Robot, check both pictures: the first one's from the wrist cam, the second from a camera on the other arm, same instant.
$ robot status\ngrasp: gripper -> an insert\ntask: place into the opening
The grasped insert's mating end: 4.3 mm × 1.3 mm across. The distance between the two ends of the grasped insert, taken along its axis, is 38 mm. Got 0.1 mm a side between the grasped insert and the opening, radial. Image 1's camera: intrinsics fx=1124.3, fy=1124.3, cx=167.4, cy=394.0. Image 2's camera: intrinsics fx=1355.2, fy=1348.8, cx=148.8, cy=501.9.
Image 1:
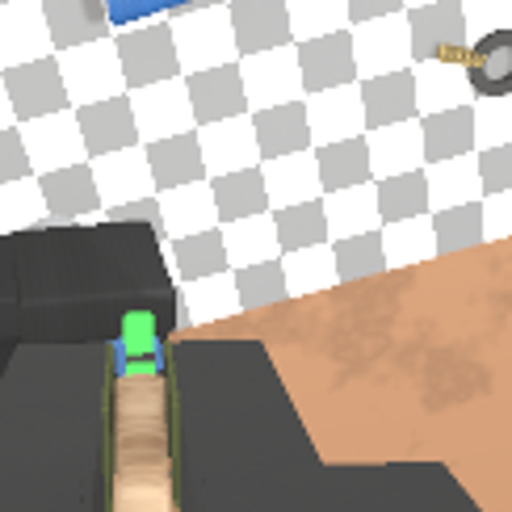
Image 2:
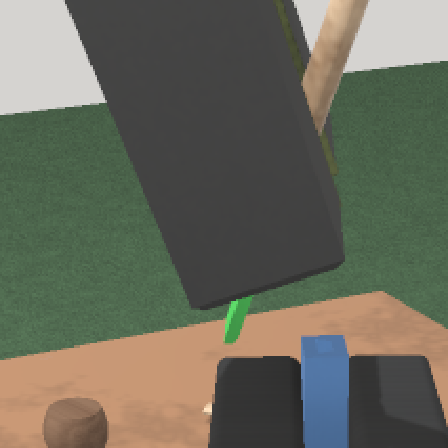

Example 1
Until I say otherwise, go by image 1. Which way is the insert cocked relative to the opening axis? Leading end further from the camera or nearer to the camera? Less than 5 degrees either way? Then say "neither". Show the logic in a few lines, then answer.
Leading end at [138, 314]
30 mm back along its center line: [142, 479]
If it were straight, that would be at [185, 424]
The difference has a component of 44.2 px further from the camera
At about 5.83 px/mm, that's 44.2 / 5.83 = 7.6 mm
Its back end leans asin(7.6 / 30) = 15° that way, so its leading end points nearer to the camera
Answer: nearer
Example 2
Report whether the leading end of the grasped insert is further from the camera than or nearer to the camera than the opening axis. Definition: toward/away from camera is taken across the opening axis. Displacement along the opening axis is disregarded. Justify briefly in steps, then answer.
Image 1: leading end at [138, 314], opening at [139, 362]
Image 2: leading end at [228, 338], opening at [324, 345]
Let g be the gap along the axis, d the offset away from image 1's camera, and s the offset to the right in image 1
s ≈ 2.7 mm
In image 1 it looks -6.9 mm out along the axis: 0.56 g + 0.83 d - 0.01 s = -6.9
In image 2 it looks 0.8 mm out along the axis: 0.96 g + 0.1 d + 0.27 s = 0.8
Solving: g = 1.0 mm, d = -9.0 mm
Answer: nearer
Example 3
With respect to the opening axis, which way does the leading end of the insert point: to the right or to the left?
right
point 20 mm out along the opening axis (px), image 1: [168, 434]
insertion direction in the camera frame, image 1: [-0.23, -0.54, 0.81]
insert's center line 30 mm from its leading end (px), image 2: [335, 40]
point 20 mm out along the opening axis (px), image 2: [326, 136]
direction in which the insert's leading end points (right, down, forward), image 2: [-0.27, 0.78, 0.56]
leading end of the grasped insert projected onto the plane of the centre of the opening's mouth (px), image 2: [229, 347]
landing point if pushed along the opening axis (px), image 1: [137, 311]
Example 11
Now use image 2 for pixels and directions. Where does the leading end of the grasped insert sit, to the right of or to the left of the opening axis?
left
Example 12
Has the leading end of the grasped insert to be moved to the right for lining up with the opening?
yes
